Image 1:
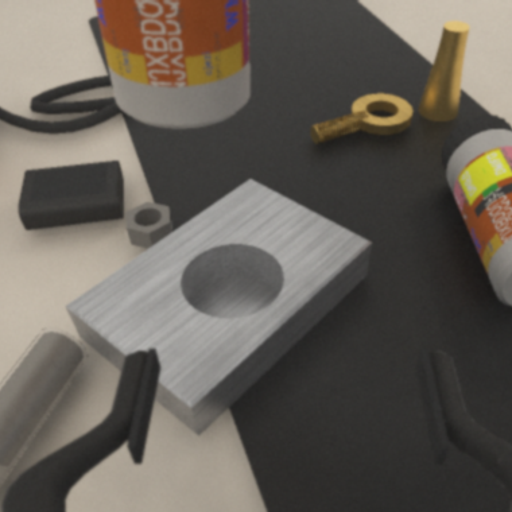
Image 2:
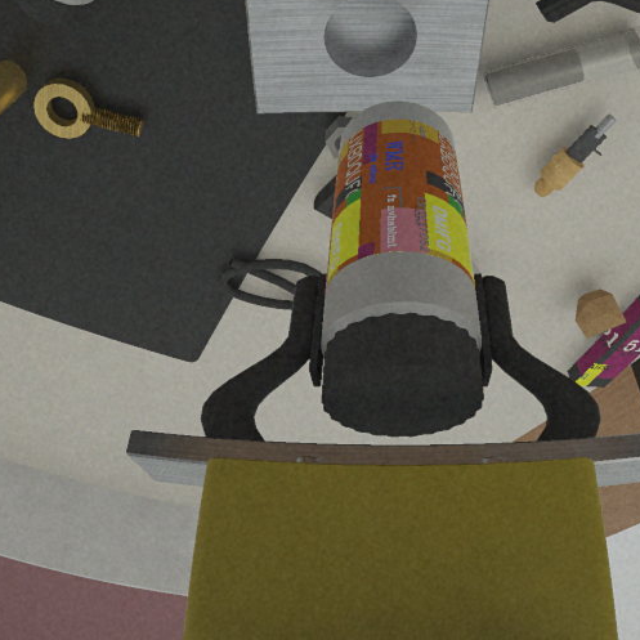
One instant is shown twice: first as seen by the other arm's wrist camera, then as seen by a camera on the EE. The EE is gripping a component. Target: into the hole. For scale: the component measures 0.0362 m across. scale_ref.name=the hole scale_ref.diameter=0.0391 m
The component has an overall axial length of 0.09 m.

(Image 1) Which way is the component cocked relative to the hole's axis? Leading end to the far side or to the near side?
Near side
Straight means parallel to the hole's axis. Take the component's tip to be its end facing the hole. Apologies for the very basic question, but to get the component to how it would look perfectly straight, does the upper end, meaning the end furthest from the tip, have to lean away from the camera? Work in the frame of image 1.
No
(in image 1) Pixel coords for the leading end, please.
(184, 99)
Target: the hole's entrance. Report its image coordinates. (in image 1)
(232, 278)
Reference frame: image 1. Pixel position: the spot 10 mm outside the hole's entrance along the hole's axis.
(230, 259)
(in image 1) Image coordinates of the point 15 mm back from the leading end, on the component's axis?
(177, 41)
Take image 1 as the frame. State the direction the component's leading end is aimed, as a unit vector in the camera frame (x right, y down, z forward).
[-0.03, 0.68, 0.74]
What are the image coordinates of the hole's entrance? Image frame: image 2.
(370, 37)
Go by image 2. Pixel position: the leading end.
(397, 145)
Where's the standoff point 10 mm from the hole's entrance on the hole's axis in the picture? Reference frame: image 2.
(371, 47)
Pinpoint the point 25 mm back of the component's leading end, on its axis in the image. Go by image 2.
(398, 197)
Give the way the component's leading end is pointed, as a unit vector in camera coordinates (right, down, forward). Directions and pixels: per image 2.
[-0.02, -0.73, 0.68]
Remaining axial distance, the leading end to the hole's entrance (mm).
73 mm
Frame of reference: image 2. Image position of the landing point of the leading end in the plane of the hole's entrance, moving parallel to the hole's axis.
(384, 46)
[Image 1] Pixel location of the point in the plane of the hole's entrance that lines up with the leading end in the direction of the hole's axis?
(213, 282)
